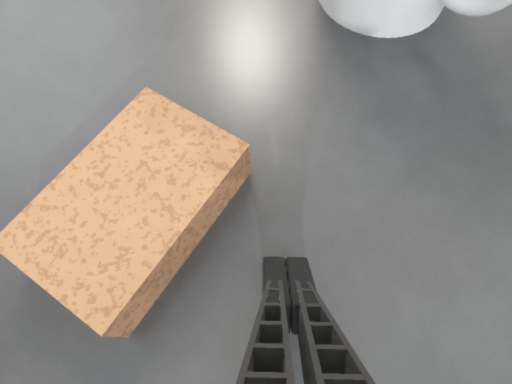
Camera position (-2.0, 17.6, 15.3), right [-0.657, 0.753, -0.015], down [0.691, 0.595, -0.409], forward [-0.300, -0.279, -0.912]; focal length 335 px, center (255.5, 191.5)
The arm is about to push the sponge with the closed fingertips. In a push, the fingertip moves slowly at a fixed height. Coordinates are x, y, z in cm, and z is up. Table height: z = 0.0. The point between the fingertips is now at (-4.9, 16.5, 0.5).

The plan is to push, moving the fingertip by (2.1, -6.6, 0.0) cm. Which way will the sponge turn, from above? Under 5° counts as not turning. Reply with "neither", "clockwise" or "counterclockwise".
neither

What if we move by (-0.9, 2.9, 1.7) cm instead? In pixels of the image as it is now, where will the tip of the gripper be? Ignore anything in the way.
(363, 291)
